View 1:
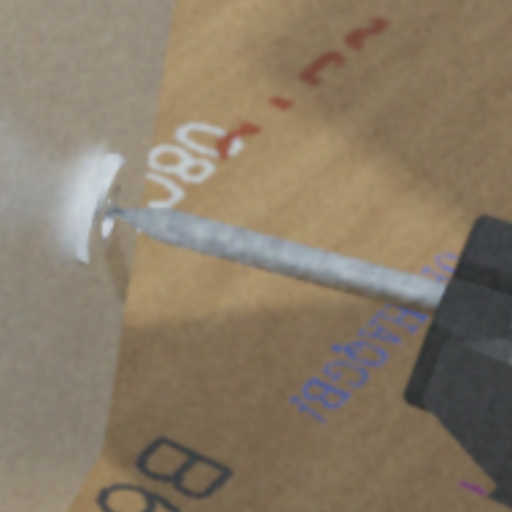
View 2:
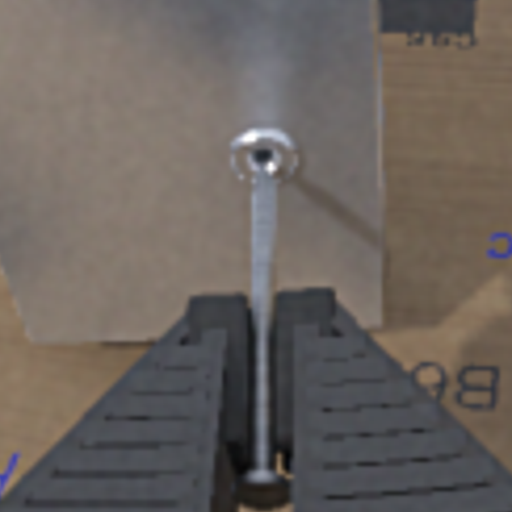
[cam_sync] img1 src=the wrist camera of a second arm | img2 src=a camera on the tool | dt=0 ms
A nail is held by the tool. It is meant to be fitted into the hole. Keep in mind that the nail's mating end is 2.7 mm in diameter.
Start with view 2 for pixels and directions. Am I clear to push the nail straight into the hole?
Yes. It's lined up and straight, so slide it straight in.
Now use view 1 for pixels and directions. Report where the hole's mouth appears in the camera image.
(111, 211)
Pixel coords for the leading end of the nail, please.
(113, 211)
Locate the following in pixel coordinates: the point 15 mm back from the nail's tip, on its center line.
(299, 262)
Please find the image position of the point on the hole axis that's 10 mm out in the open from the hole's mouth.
(234, 245)
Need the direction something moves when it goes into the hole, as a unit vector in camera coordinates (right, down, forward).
[-0.90, -0.31, 0.30]
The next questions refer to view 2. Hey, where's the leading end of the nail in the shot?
(263, 160)
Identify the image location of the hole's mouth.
(263, 160)
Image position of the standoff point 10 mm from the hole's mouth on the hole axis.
(263, 212)
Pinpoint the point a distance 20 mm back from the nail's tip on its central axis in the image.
(263, 270)
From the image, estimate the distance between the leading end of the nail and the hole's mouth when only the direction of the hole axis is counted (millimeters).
0.2
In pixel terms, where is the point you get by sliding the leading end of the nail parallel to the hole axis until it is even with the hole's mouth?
(263, 160)
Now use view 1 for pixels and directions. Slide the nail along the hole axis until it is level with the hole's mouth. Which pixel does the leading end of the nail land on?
(111, 210)
